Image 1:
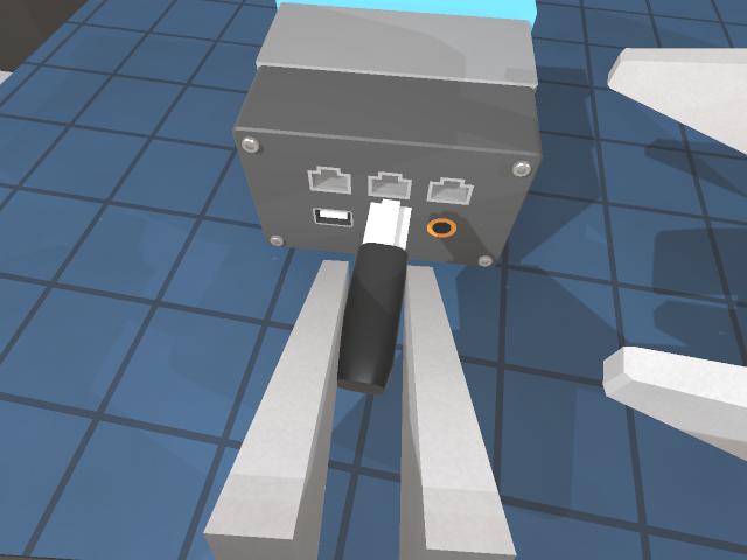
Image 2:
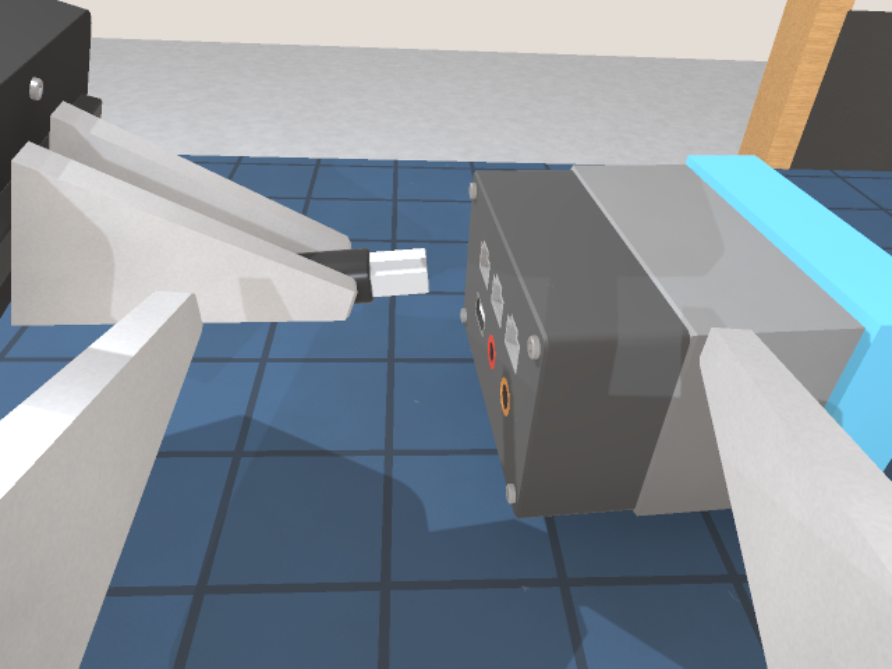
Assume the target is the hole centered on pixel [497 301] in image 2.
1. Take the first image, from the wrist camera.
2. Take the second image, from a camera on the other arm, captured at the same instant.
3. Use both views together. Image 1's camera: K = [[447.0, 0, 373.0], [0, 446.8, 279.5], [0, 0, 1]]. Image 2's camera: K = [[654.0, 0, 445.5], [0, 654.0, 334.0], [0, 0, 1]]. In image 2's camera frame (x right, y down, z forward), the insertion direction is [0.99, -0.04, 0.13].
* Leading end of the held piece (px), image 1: (390, 211)
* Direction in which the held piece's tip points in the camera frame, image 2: [1.00, -0.08, 0.04]
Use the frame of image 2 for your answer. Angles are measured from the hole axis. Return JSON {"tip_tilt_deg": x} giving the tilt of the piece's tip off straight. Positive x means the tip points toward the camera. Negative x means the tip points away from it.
{"tip_tilt_deg": 5}
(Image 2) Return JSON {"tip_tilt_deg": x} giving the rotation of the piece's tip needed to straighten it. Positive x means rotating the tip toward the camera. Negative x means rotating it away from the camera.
{"tip_tilt_deg": -5}
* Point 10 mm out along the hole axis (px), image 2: (462, 302)
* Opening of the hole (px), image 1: (389, 187)
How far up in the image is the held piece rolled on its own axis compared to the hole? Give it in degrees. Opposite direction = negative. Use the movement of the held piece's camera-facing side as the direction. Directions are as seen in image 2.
-1
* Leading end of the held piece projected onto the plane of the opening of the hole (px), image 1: (396, 161)
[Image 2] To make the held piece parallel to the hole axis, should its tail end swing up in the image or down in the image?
Up
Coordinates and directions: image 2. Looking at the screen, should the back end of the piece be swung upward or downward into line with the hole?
upward
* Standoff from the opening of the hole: 20.7 mm
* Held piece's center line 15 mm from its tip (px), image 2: (371, 274)
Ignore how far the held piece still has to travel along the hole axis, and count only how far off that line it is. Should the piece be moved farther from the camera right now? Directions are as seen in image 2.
Yes
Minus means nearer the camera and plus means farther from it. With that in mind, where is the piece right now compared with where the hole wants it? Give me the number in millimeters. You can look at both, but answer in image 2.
-7.9 mm
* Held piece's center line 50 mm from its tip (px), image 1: (361, 379)
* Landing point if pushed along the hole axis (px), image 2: (502, 268)
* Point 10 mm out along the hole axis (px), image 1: (386, 210)
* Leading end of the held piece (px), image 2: (427, 270)
